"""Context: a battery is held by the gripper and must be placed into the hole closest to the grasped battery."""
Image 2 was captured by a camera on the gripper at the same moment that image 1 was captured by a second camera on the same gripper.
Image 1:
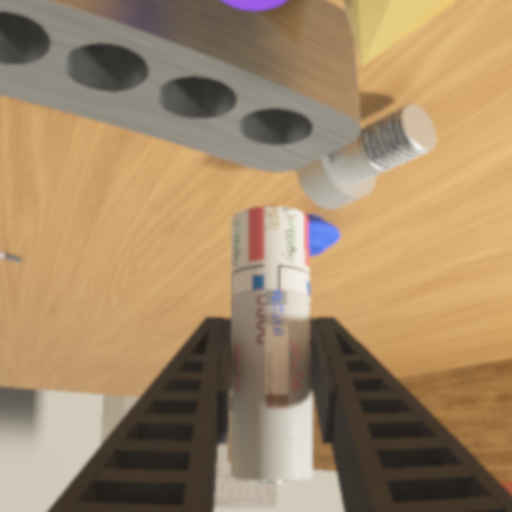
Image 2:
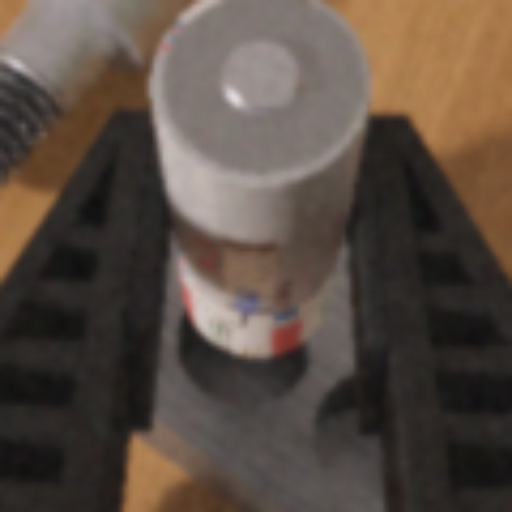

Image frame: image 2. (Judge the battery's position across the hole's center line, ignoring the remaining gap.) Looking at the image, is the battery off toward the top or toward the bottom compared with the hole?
It's off toward the top of the image.
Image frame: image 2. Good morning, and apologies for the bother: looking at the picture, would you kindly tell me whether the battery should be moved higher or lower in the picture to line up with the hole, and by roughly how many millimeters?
Lower, by 1 mm
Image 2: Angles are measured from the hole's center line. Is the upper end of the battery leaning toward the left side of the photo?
Yes
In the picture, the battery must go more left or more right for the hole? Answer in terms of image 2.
More left
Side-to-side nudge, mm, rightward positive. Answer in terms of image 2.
-1 mm
